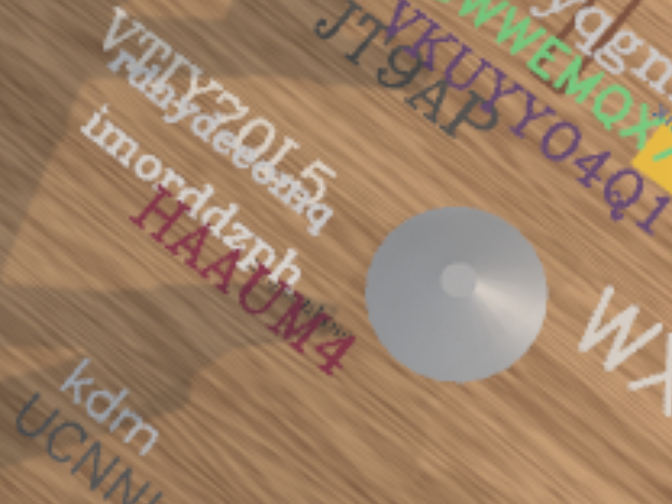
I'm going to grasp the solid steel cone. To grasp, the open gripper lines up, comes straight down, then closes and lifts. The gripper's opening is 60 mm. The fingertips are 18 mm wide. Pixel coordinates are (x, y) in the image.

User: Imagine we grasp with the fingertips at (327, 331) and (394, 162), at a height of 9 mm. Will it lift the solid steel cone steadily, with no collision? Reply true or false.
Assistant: false
